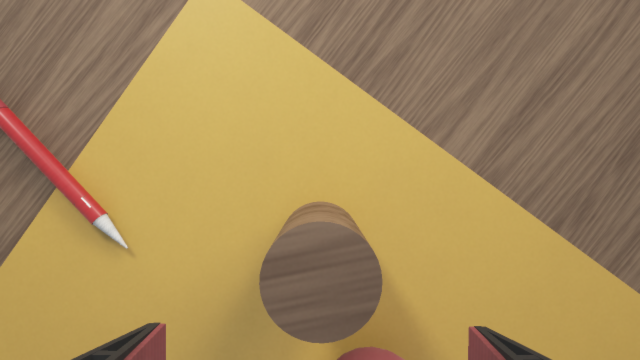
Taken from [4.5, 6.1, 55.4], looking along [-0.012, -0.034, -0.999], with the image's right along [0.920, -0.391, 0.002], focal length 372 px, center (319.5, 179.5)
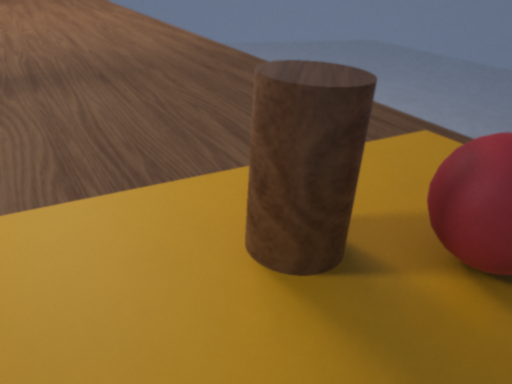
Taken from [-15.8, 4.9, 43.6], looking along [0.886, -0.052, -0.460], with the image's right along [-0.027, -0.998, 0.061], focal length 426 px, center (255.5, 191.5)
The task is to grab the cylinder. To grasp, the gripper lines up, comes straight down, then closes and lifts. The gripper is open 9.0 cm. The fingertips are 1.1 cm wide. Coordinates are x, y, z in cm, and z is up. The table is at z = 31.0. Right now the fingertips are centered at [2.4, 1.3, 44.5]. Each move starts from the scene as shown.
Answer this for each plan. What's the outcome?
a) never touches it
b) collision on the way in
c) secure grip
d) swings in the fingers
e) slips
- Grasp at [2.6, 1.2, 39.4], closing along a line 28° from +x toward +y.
c
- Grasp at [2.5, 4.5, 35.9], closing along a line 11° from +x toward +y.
e
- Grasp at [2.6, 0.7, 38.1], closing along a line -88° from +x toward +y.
c
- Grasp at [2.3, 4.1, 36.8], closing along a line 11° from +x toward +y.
e
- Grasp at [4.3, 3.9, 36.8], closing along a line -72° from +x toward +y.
e
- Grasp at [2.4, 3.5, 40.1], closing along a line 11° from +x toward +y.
a
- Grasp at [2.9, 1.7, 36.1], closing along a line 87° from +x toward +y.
c
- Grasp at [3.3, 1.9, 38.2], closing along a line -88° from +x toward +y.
c
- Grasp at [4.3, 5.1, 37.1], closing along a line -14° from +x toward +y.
a
